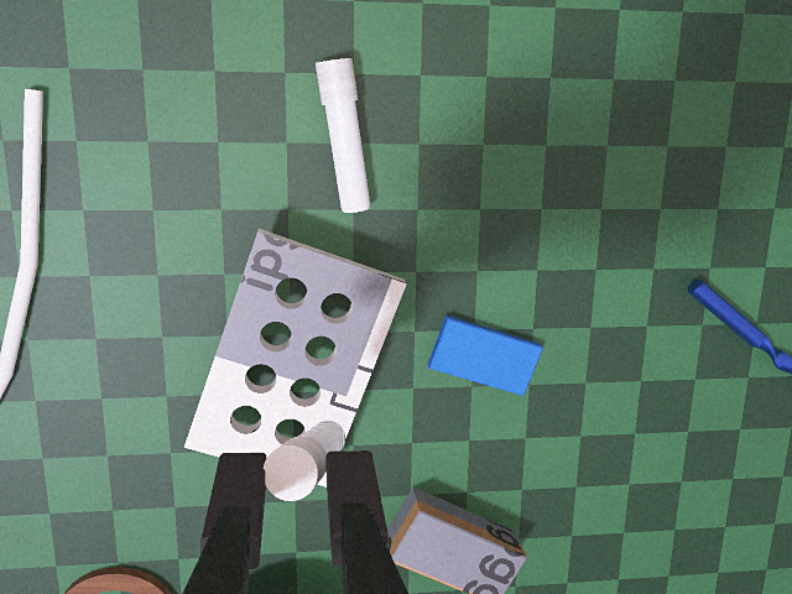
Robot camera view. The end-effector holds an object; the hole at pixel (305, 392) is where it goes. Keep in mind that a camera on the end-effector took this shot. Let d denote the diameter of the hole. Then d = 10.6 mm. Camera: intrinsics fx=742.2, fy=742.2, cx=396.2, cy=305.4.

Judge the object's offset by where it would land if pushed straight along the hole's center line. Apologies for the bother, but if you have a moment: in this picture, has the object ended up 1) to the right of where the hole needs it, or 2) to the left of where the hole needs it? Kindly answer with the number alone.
1

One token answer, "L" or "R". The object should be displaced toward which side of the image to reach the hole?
L

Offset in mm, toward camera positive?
4.6 mm

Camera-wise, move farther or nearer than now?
Farther

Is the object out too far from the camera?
No

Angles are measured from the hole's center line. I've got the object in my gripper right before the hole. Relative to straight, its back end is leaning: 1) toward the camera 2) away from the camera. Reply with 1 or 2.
1

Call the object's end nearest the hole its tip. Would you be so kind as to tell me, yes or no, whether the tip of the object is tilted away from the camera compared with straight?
Yes

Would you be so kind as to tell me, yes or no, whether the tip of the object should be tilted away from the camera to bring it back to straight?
No

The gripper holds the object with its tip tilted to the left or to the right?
The tip is tilted to the right.

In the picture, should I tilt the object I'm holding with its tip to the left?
Yes

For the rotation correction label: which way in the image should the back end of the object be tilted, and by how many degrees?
Right, 11.0°
